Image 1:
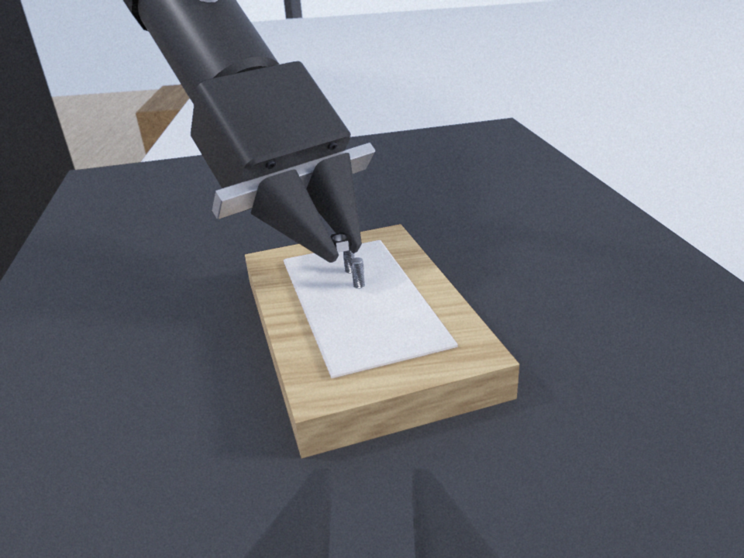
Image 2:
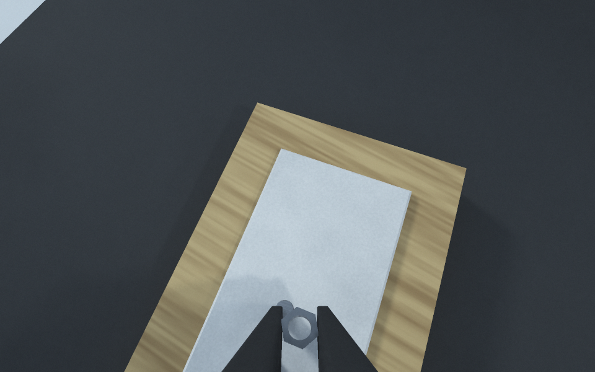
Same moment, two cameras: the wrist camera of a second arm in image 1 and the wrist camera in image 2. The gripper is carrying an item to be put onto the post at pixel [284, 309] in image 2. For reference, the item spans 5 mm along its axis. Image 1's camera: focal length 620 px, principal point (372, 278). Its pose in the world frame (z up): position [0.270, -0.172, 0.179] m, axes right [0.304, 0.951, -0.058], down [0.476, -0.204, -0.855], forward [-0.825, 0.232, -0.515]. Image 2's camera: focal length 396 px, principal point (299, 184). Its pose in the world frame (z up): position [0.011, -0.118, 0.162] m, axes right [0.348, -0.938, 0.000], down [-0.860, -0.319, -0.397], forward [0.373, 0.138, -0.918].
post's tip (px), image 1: (357, 260)
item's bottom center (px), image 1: (340, 247)
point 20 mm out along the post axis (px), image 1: (354, 221)
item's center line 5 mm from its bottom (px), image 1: (339, 237)
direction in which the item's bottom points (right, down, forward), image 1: [0.06, 0.86, 0.52]
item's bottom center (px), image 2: (299, 328)
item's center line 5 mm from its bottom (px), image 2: (299, 327)
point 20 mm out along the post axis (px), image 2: (281, 301)
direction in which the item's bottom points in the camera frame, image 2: [0.00, 0.40, 0.92]
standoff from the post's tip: 6.3 mm
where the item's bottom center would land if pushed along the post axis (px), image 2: (299, 330)
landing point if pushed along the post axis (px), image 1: (341, 259)

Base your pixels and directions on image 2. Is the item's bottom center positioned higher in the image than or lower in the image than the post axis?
lower

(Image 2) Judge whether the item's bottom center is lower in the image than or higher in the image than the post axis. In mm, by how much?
5.9 mm lower

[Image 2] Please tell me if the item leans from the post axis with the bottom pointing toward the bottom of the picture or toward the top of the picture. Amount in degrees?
0.0 degrees

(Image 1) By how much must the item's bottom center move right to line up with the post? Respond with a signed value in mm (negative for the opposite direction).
7.2

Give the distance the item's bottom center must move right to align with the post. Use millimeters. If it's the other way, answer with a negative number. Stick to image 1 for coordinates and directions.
7.2

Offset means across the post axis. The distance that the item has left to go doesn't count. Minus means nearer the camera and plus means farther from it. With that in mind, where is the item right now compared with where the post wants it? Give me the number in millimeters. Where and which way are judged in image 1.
+2.2 mm

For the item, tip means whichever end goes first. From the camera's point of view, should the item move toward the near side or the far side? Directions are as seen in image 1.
Toward the near side.
